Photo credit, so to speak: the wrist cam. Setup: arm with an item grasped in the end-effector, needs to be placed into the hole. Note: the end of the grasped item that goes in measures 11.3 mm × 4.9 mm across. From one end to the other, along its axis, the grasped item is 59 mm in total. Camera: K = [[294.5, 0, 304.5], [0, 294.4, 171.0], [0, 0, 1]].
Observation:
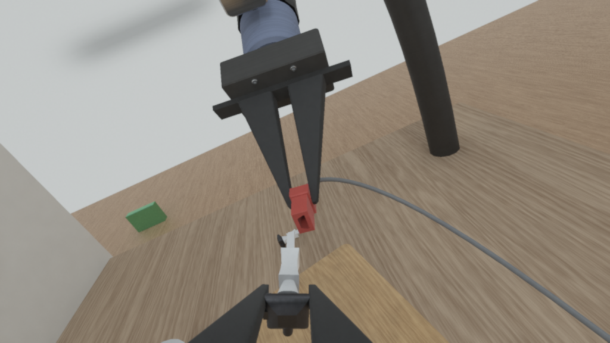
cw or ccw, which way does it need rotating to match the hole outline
ccw
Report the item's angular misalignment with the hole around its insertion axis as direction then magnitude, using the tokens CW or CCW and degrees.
CW 19
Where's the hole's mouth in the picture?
(303, 222)
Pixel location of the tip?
(291, 237)
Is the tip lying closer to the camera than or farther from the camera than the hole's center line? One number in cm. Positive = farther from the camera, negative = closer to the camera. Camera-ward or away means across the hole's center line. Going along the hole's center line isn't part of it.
0.9
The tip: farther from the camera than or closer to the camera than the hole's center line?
farther
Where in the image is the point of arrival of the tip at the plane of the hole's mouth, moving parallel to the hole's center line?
(291, 232)
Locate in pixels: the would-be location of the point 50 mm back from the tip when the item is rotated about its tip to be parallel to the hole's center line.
(287, 305)
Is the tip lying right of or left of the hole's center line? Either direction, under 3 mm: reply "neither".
left
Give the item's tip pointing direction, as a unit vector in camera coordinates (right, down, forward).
[-0.01, -0.50, 0.87]
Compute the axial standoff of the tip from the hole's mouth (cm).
0.4 cm
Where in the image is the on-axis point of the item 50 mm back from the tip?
(287, 305)
